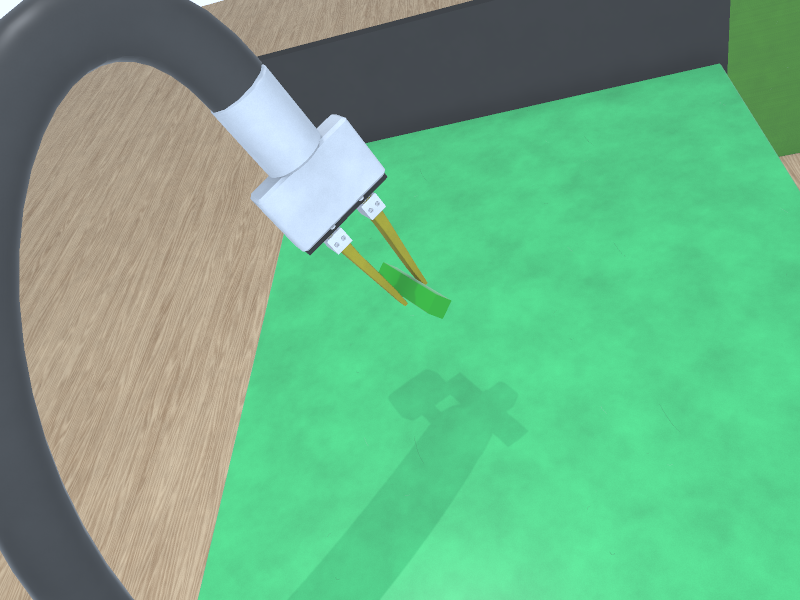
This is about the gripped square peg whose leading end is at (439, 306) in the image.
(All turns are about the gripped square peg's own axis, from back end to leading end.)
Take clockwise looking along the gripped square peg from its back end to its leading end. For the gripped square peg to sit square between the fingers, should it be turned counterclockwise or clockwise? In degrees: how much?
Counterclockwise, 23°
